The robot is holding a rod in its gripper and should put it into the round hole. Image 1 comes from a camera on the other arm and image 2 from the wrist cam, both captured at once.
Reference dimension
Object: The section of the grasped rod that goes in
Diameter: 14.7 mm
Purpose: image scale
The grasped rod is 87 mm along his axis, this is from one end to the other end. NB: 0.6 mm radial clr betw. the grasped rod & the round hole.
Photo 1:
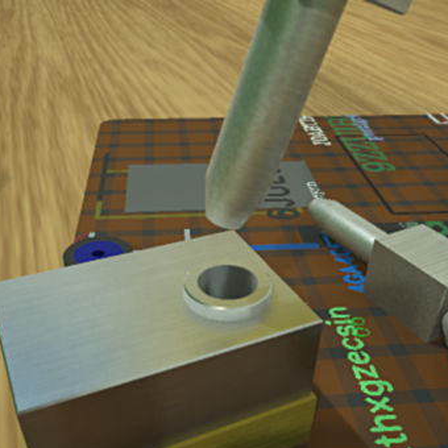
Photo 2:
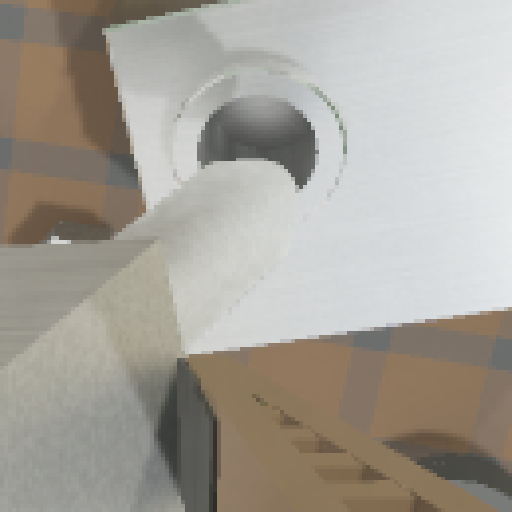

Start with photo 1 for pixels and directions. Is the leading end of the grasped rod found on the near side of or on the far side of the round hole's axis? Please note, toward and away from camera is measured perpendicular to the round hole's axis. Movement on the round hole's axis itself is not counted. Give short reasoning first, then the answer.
Photo 1: tip at (223, 219), round hole at (227, 281)
Photo 2: tip at (263, 194), round hole at (256, 152)
Let g be the gap along the axis, d the offset away from photo 1's camera, and s the offset to the right in photo 1
s ≈ -1.5 mm
In photo 1 it looks 14.6 mm out along the axis: 0.82 g + 0.57 d = 14.6
In photo 2 it looks 5.0 mm out along the axis: 0.33 g + 0.94 d - 0.11 s = 5.0
Solving: g = 18.8 mm, d = -1.5 mm
=> Near side
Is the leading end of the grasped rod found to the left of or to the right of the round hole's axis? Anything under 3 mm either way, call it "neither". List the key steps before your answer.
Tip at (223, 219), round hole at (227, 281)
Gap along the axis ≈ 18.8 mm
Pushed straight in, it lands at (221, 284)
Its miss has a component of 5.9 px left
Scale that way ≈ 3.86 px/mm
Offset = 5.9 / 3.86 = 1.5 mm
=> neither
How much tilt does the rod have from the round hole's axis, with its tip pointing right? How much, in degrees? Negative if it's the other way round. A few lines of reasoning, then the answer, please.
Tip at (223, 219)
30 mm back along its center line: (271, 92)
If it were straight, that would be at (227, 86)
The difference has a component of 45.3 px right
At about 4.91 px/mm, that's 45.3 / 4.91 = 9.2 mm
Its rear end leans asin(9.2 / 30) = 18° that way, so its tip points left
=> -18
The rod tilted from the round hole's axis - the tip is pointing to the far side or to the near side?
Near side
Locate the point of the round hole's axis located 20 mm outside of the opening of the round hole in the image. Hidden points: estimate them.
(230, 212)
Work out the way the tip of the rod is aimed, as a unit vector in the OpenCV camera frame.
[-0.32, 0.78, 0.53]
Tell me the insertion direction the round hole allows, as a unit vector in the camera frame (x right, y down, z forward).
[-0.02, 0.78, 0.62]
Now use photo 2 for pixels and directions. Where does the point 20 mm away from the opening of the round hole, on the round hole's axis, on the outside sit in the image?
(247, 206)
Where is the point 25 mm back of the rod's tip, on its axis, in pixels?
(179, 268)
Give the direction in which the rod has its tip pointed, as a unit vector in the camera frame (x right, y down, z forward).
[0.53, -0.42, 0.73]
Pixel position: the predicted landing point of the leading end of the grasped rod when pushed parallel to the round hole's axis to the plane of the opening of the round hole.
(271, 144)
